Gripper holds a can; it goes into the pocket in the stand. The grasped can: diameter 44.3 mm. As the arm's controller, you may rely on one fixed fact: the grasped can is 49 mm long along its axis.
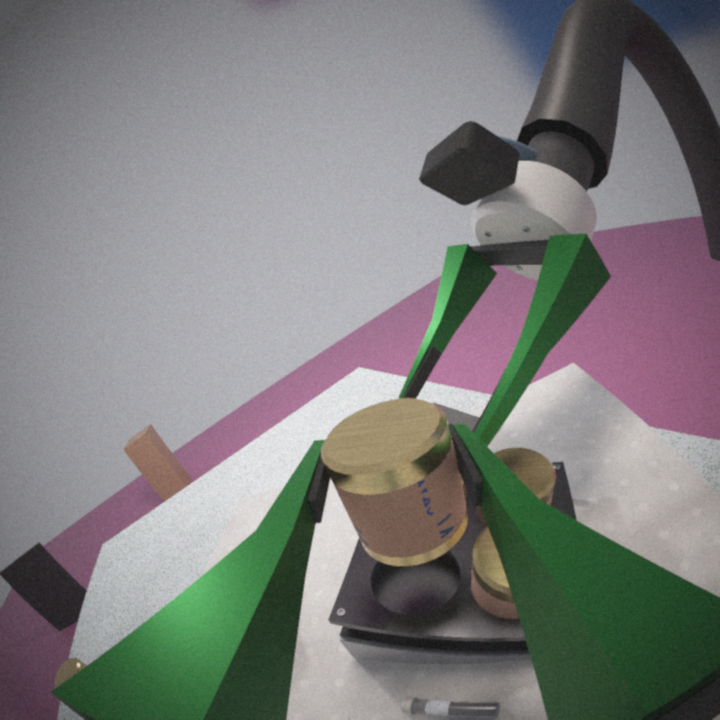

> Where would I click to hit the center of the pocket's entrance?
(415,575)
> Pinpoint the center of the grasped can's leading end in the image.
(414,525)
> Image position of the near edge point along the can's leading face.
(421,562)
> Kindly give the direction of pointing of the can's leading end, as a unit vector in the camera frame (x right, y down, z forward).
[0.31, 0.91, 0.29]
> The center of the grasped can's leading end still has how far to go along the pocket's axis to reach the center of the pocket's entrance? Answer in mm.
47 mm
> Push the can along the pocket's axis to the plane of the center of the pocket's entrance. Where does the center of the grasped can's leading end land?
(423,580)
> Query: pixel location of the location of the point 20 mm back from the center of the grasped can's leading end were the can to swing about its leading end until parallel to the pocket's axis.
(408,493)
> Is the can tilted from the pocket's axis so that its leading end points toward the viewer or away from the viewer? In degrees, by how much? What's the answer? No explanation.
6.1° toward
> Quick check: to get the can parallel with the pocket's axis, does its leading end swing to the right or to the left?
left
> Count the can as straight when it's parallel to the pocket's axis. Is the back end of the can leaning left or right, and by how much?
Left, 6.2°
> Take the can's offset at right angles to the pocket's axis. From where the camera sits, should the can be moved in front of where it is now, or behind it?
behind
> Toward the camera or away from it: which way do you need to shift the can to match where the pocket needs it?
Away
